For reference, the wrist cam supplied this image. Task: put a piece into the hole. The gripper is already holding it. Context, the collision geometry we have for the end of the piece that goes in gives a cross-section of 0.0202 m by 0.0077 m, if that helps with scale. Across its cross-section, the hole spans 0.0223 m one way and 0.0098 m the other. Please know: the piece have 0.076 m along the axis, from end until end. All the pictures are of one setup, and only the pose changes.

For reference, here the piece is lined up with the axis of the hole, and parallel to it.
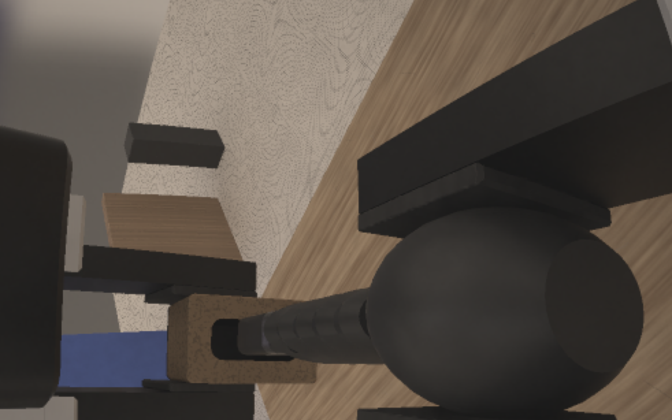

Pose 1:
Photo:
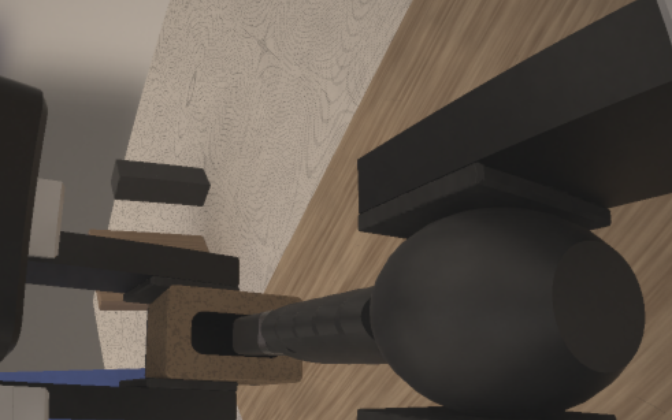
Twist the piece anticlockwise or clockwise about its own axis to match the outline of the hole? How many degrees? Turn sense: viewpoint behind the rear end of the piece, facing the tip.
clockwise, 1°
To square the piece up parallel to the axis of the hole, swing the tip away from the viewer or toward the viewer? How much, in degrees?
toward, 1°
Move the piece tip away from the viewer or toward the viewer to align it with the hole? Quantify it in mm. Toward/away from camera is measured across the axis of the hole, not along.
toward, 3.7 mm
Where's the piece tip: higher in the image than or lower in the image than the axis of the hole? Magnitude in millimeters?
lower, 2.9 mm
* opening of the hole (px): x=238, y=335
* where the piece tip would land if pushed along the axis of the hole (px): x=256, y=342
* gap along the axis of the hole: 11.2 mm

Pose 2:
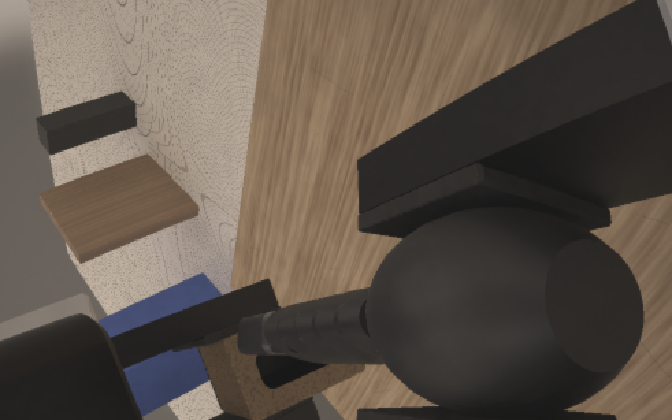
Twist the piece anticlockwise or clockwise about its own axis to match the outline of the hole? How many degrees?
anticlockwise, 23°
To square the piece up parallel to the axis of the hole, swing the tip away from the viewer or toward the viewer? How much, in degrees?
0°
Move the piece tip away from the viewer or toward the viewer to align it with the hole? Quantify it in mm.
away, 9.7 mm
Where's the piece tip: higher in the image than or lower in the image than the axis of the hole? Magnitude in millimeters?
higher, 4.3 mm
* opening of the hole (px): x=299, y=355
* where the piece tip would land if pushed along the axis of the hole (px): x=261, y=339
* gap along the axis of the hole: 12.0 mm

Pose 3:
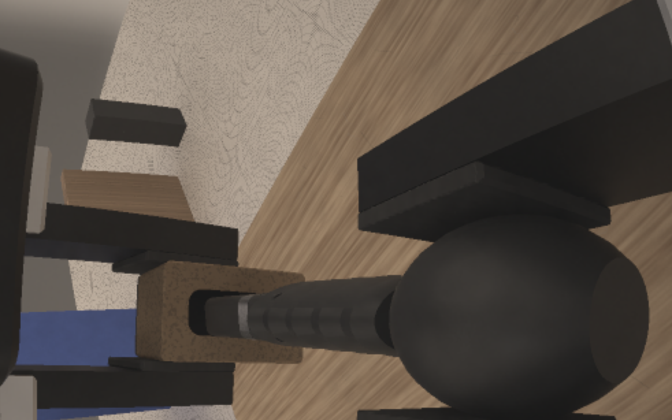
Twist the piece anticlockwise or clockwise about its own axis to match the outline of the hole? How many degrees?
clockwise, 9°
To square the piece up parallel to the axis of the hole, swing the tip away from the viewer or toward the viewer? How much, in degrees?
away, 5°
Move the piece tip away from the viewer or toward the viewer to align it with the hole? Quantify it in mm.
toward, 0.1 mm
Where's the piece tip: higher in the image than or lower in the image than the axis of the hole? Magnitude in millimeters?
higher, 0.1 mm
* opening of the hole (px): x=237, y=314
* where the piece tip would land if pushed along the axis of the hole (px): x=238, y=314
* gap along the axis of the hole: 5.0 mm

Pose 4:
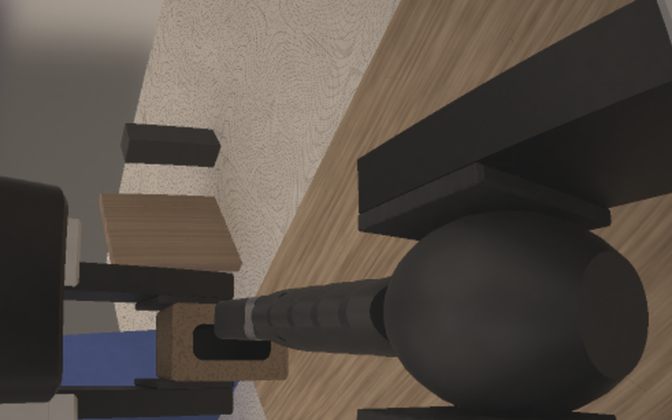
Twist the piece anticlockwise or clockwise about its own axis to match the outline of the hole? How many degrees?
anticlockwise, 1°
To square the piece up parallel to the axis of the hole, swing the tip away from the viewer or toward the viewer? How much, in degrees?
away, 6°
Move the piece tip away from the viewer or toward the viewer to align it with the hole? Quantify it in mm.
away, 5.3 mm
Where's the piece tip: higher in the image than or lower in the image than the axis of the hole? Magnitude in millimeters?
higher, 4.0 mm
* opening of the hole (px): x=232, y=342
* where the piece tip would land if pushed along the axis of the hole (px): x=212, y=330
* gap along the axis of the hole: 34.2 mm

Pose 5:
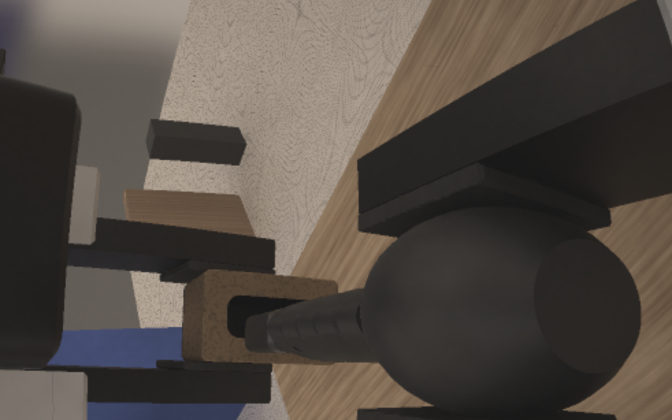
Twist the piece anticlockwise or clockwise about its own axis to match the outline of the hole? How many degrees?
clockwise, 1°
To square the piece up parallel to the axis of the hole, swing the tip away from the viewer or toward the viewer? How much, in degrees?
0°
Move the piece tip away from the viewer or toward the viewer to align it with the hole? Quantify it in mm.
away, 0.8 mm
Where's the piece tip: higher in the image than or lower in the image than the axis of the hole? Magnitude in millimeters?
lower, 4.2 mm
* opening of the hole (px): x=273, y=318
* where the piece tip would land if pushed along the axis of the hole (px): x=273, y=337
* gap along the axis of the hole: 9.7 mm

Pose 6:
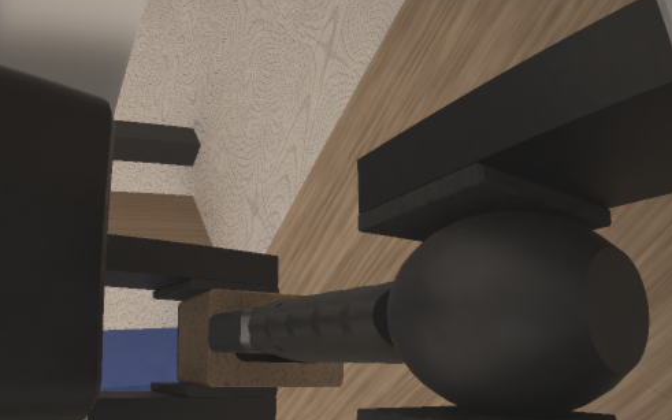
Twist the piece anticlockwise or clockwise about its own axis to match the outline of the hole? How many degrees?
0°
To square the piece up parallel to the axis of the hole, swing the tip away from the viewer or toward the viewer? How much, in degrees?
away, 6°
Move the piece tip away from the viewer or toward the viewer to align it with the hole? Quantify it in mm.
away, 8.7 mm
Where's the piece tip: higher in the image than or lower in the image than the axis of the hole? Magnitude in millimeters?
higher, 1.7 mm
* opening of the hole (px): x=281, y=340
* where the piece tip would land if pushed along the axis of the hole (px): x=243, y=335
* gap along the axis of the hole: 4.0 mm

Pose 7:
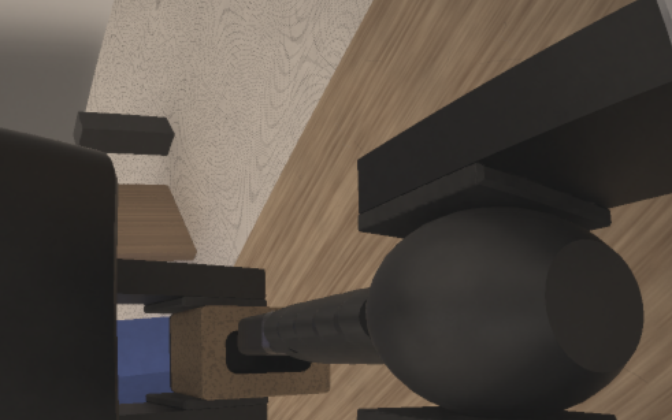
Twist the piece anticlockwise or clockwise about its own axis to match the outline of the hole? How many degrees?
anticlockwise, 3°
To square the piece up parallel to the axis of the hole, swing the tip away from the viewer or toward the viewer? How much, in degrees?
toward, 5°
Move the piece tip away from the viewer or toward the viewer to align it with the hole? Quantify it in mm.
away, 2.1 mm
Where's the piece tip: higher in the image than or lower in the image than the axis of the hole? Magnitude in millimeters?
higher, 3.0 mm
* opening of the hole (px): x=270, y=351
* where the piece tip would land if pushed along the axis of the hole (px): x=261, y=338
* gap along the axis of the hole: 9.4 mm
